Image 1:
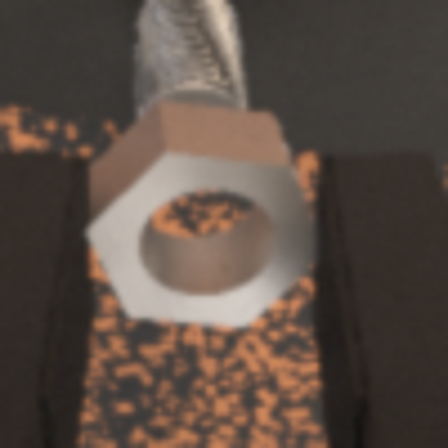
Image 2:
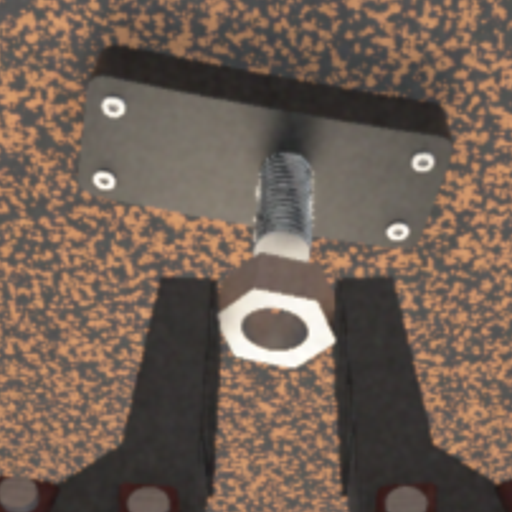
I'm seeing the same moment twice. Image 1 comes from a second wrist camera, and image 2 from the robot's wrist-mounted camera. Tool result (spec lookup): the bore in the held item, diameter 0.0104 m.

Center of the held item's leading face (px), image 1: (196, 186)
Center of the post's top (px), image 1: (193, 131)
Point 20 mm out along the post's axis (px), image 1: (200, 261)
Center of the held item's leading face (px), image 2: (280, 291)
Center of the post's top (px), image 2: (282, 252)
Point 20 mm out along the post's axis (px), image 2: (278, 342)
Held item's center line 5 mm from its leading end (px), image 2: (277, 313)
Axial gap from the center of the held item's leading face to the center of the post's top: 9.1 mm
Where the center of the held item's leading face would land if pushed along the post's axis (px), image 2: (282, 252)
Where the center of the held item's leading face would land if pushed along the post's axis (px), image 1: (193, 131)

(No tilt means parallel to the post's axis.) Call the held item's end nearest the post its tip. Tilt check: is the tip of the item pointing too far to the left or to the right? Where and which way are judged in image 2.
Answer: right

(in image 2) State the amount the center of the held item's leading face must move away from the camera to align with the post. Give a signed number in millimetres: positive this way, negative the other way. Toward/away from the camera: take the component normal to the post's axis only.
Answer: 0.1

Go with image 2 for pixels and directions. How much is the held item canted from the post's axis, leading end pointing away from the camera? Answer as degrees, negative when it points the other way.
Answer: 0

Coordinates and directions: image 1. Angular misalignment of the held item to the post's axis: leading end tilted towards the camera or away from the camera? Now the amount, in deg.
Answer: 0°
